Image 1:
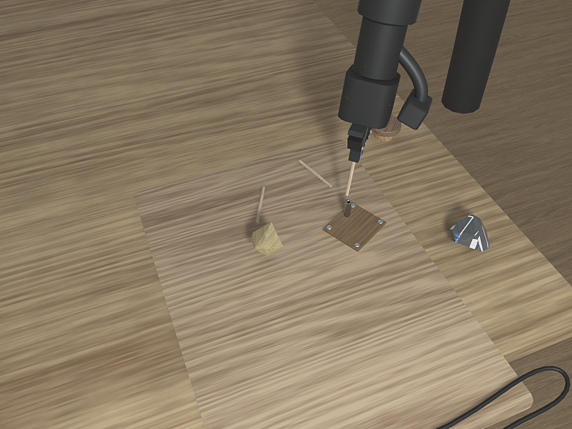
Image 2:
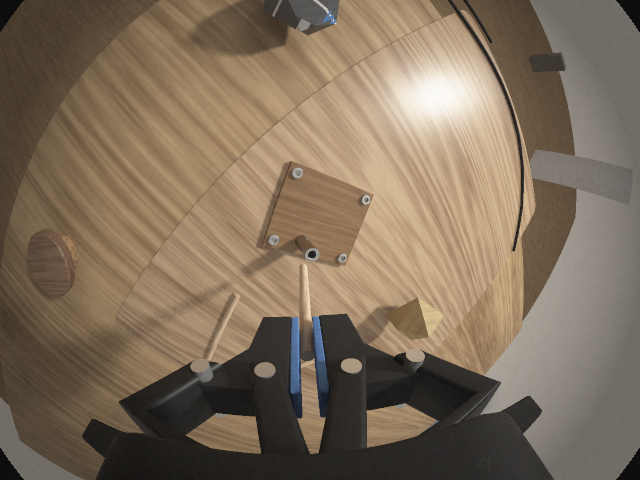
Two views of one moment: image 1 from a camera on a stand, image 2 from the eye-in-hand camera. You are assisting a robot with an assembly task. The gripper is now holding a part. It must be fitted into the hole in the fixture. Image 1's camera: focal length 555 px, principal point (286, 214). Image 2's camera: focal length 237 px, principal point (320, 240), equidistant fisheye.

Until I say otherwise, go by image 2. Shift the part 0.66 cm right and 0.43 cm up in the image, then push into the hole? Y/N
No. Swing the part's rear end 14° right and 3° down in the image, pivoting on its tip. Then make that move, and slide it straight in.
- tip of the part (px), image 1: (346, 194)
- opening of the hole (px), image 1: (348, 201)
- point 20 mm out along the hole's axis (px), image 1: (349, 190)
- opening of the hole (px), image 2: (312, 255)
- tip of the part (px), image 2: (303, 267)
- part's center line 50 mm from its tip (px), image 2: (305, 325)
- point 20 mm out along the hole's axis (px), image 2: (325, 270)
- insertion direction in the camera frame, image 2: [-0.33, -0.31, 0.89]
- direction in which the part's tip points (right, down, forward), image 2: [-0.08, -0.28, 0.96]
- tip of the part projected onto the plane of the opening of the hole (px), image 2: (300, 263)
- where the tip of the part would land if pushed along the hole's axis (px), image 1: (346, 197)
